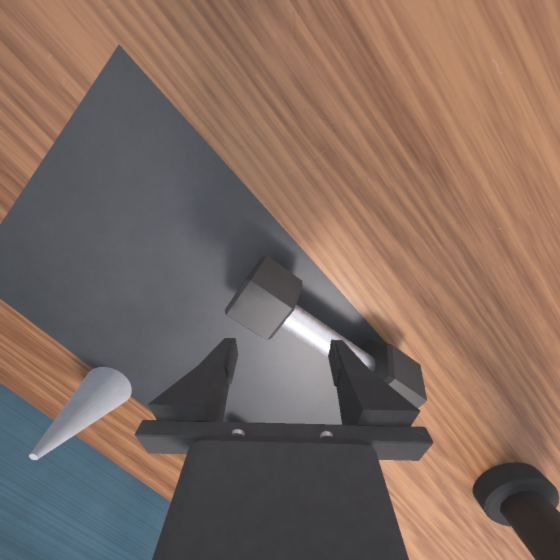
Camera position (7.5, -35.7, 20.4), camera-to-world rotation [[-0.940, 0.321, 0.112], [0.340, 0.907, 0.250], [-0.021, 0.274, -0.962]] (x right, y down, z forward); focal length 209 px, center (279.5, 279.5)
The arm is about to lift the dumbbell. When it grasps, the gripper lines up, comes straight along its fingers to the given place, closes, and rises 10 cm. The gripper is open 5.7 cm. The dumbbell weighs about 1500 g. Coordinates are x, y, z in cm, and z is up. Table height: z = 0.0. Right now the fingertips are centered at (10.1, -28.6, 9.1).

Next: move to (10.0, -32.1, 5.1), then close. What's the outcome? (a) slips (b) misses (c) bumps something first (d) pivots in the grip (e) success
a

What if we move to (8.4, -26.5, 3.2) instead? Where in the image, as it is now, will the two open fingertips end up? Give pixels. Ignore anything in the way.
(277, 322) and (340, 323)

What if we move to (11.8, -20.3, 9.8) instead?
(259, 456) and (341, 459)
